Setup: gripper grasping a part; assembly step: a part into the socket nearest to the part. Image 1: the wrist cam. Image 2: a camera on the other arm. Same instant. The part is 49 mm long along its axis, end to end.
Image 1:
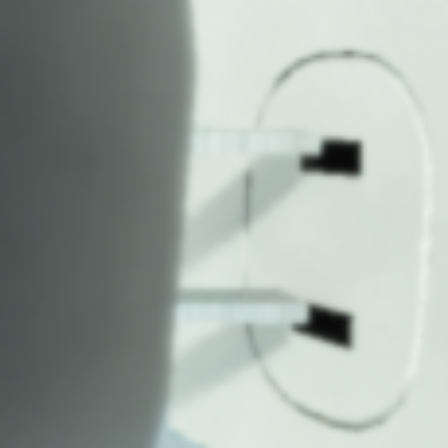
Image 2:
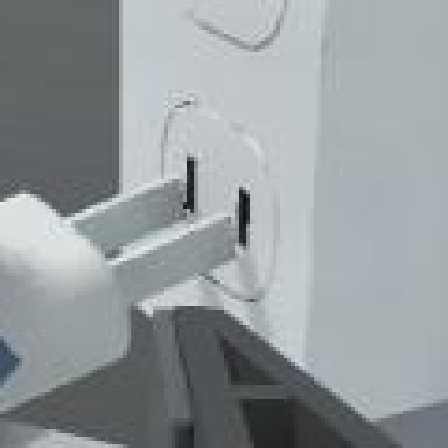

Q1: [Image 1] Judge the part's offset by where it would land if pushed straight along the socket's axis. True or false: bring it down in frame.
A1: True
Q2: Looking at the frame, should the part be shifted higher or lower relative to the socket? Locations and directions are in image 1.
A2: Lower
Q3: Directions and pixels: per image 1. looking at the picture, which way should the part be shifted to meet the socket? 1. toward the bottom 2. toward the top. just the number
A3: 1
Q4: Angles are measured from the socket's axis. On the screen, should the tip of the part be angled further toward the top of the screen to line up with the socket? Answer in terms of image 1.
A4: Yes
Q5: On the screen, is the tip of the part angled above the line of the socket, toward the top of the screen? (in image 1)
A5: No
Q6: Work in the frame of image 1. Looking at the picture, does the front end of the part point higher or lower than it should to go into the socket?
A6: lower
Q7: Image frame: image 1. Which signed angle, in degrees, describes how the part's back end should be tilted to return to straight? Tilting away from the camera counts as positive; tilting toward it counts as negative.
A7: -12°
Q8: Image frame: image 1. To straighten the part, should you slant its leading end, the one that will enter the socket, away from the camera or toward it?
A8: away
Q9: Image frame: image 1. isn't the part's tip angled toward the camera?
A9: yes
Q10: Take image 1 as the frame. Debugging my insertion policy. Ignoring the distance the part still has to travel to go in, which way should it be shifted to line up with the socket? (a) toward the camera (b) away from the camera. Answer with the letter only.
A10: a
